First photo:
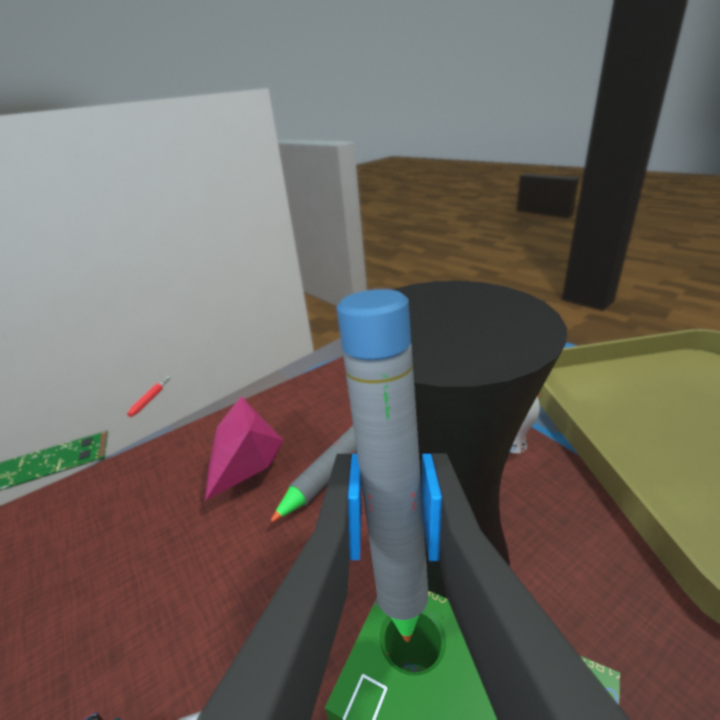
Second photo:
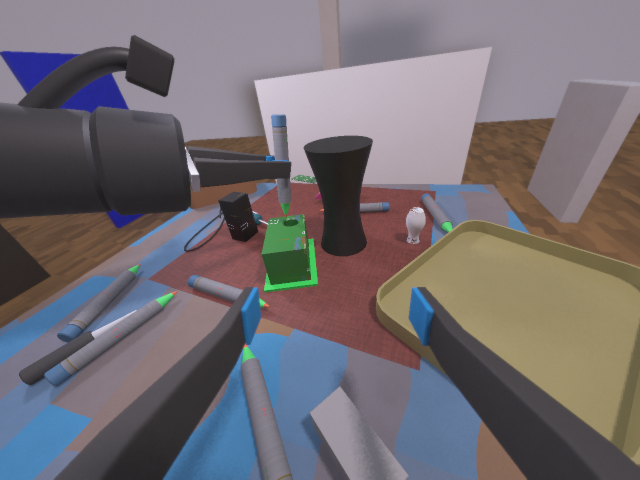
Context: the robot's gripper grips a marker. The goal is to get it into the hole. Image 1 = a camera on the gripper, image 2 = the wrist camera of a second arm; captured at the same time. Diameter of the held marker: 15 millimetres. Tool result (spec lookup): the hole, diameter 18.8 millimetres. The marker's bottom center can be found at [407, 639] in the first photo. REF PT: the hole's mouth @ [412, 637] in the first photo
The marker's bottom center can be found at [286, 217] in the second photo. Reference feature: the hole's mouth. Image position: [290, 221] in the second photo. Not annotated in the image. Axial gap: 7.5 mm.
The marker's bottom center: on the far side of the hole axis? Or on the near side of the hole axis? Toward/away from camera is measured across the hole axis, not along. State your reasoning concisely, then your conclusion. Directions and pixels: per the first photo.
The first photo: bottom at [407, 639], hole at [412, 637]
The second photo: bottom at [286, 217], hole at [290, 221]
Let g be the gap along the axis, d the offset away from the first photo's camera, and s the offset to the right in the first photo
s ≈ -1.7 mm
In the first photo it looks -0.4 mm out along the axis: 0.42 g + 0.91 d + 0.01 s = -0.4
In the second photo it looks 6.7 mm out along the axis: 0.88 g + 0.15 d - 0.46 s = 6.7
Solving: g = 7.4 mm, d = -3.8 mm
Answer: near side
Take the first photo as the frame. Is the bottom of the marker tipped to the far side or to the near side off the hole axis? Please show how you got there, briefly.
Bottom at [407, 639]
50 mm back along its center line: [394, 520]
If it were straight, that would be at [401, 540]
The difference has a component of 21.8 px to the far side
At about 3.35 px/mm, that's 21.8 / 3.35 = 6.5 mm
Its back end leans asin(6.5 / 50) = 7° that way, so its bottom points to the near side
Answer: near side
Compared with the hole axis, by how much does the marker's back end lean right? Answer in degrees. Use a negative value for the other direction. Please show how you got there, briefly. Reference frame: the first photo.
Bottom at [407, 639]
50 mm back along its center line: [394, 520]
If it were straight, that would be at [401, 540]
The difference has a component of 5.3 px left
At about 3.87 px/mm, that's 5.3 / 3.87 = 1.4 mm
Its back end leans asin(1.4 / 50) = 2° that way, so its bottom points right
Answer: -2
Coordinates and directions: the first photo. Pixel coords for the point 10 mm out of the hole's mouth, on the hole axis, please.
[411, 622]
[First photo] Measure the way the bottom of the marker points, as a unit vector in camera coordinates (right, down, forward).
[0.11, 0.90, 0.42]
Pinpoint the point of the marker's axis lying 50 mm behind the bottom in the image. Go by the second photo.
[283, 176]
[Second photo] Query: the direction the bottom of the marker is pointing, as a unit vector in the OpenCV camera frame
[0.01, 0.88, 0.47]
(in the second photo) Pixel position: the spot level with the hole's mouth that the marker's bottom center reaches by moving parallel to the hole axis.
[287, 222]
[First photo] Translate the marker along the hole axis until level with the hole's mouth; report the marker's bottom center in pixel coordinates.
[408, 650]
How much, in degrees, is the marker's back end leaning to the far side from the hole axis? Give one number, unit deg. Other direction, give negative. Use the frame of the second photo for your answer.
4
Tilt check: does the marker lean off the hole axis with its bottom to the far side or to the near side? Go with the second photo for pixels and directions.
near side
